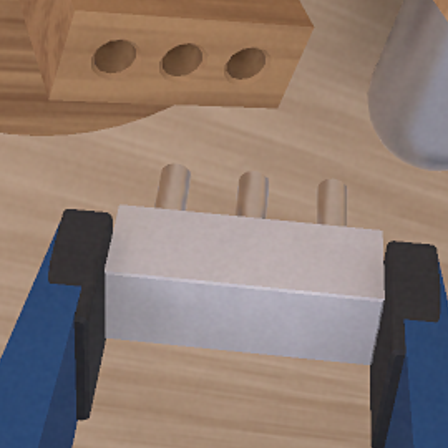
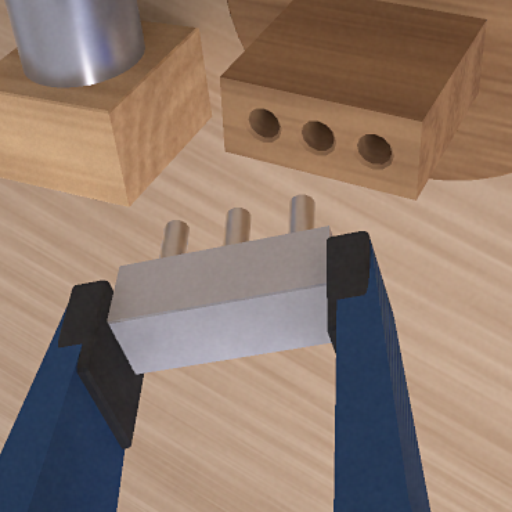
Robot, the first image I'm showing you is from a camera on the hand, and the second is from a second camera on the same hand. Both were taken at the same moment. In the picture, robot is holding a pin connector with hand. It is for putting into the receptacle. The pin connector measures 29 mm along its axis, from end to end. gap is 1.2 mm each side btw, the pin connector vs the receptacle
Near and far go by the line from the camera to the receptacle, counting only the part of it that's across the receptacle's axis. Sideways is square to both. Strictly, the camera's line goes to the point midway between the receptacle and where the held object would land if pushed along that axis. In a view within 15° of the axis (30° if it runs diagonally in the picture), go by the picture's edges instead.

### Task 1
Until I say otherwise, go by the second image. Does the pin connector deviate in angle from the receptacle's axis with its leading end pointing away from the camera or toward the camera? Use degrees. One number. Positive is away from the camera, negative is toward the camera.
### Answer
12
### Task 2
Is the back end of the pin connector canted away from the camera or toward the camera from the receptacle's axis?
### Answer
Toward
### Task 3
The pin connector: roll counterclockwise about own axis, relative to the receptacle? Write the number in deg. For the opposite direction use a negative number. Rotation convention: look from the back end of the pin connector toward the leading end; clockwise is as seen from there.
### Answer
15
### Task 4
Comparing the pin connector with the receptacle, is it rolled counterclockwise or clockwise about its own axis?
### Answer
Counterclockwise
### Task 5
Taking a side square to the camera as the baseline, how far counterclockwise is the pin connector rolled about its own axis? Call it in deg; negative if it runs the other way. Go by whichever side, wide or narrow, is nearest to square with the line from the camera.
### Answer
22
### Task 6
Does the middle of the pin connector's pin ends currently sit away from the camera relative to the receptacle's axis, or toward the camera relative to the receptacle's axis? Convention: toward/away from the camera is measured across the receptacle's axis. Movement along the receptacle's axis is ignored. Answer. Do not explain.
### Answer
Away
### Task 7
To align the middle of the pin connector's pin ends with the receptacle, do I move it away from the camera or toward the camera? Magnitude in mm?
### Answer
1.8 mm toward
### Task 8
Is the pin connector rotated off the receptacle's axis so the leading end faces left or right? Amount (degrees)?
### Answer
20 degrees left
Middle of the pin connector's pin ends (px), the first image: (253, 182)
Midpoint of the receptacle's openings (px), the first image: (183, 63)
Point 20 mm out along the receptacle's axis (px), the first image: (218, 145)
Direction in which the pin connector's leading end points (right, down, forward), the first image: [0.09, -0.61, 0.79]
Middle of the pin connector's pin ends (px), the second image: (238, 217)
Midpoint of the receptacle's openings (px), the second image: (316, 137)
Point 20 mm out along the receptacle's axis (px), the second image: (273, 194)
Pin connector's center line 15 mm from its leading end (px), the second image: (233, 273)
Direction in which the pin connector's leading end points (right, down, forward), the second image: [0.09, -0.61, 0.79]
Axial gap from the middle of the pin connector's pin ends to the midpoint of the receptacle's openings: 28.5 mm
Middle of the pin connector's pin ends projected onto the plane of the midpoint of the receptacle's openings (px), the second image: (302, 135)
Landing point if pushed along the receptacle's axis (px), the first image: (200, 62)
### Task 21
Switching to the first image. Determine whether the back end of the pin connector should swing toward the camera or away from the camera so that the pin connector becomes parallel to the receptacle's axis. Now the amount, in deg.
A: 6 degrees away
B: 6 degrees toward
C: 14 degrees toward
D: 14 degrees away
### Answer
D
